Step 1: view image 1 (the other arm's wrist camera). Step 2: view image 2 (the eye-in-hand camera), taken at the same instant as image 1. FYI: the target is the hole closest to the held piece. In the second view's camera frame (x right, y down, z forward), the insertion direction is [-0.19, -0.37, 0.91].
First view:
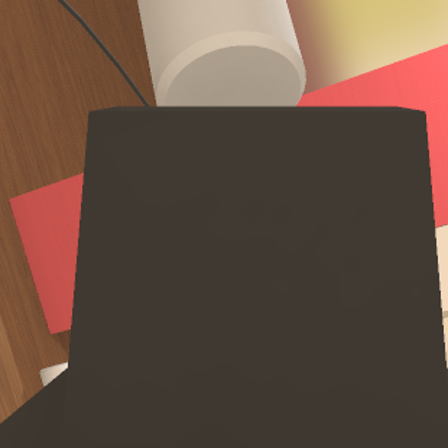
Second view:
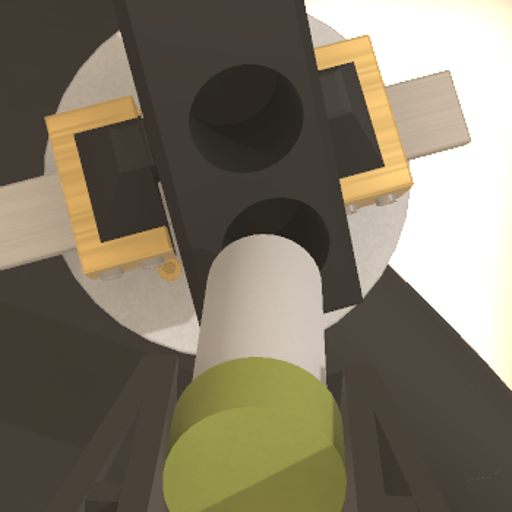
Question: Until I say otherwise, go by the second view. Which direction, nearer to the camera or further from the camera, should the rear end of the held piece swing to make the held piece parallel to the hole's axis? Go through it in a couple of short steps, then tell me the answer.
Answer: Tip at (264, 282)
30 mm back along its center line: (258, 396)
If it were straight, that would be at (307, 398)
The difference has a component of 17.4 px nearer to the camera
At about 6.6 px/mm, that's 17.4 / 6.6 = 2.6 mm
Its rear end leans asin(2.6 / 30) = 5° that way, so its tip points further from the camera
Final answer: Further

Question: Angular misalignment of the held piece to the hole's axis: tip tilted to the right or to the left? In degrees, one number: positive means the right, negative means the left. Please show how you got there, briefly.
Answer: Tip at (264, 282)
30 mm back along its center line: (258, 396)
If it were straight, that would be at (307, 398)
The difference has a component of 44.4 px to the left
At about 8.03 px/mm, that's 44.4 / 8.03 = 5.5 mm
Its rear end leans asin(5.5 / 30) = 11° that way, so its tip points to the right
Final answer: 11

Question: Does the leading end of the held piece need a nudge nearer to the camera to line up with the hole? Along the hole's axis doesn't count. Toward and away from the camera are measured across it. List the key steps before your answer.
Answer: The second view: tip at (264, 282), hole at (276, 247)
The first view: tip at (233, 99), hole at (269, 191)
Let g be the gap along the axis, d the offset away from the second view's camera, and s the offset to the right in the second view
s ≈ -3.6 mm
In the second view it looks 4.1 mm out along the axis: 0.49 g + 0.87 d + 0.02 s = 4.1
In the first view it looks 10.0 mm out along the axis: 0.86 g + 0.51 d - 0.08 s = 10.0
Solving: g = 12.7 mm, d = -2.3 mm
Final answer: No
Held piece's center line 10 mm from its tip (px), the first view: (217, 31)
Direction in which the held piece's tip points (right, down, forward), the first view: [0.19, 0.92, -0.35]
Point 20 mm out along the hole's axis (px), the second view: (302, 311)
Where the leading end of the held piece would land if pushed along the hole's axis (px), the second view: (250, 244)
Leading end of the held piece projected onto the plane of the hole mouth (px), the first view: (232, 200)

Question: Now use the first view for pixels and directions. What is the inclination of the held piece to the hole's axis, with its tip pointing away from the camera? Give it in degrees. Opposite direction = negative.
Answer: -4

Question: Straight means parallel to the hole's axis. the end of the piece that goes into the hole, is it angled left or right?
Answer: right

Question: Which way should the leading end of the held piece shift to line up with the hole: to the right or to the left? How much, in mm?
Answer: Right, 3.9 mm

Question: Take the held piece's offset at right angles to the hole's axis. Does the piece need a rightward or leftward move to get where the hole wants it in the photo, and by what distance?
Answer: Rightward, 3.9 mm
